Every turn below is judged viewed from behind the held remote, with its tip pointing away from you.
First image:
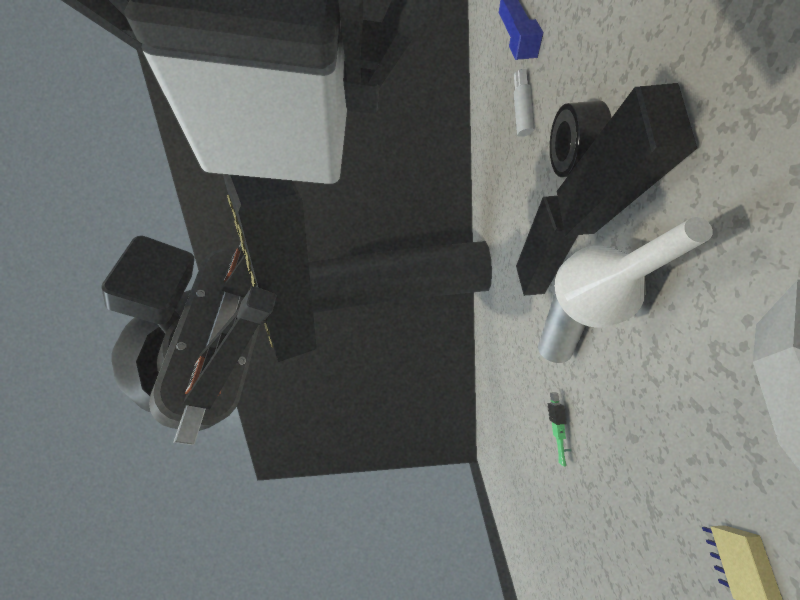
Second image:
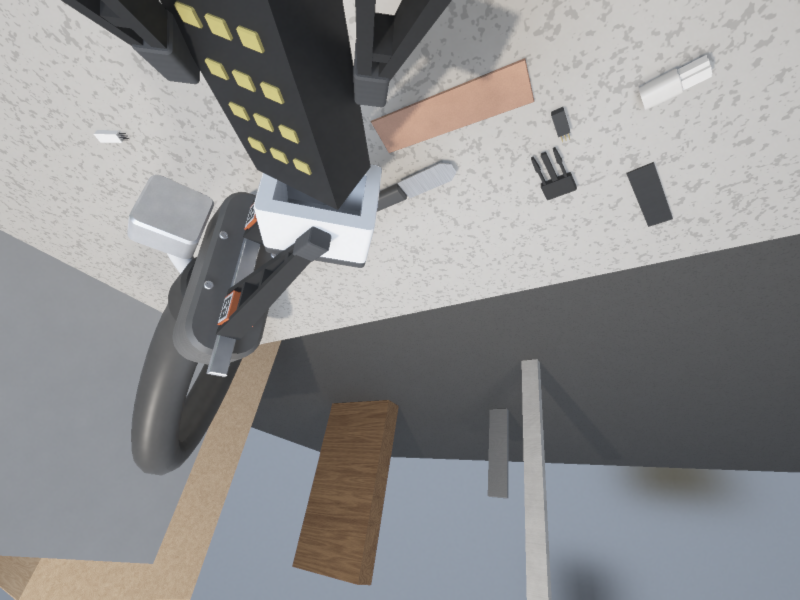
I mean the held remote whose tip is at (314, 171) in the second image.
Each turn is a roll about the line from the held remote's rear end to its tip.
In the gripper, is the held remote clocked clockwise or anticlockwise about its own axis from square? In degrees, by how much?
clockwise, 29°
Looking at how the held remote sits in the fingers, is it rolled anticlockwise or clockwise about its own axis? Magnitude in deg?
clockwise, 29°
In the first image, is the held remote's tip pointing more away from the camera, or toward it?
toward
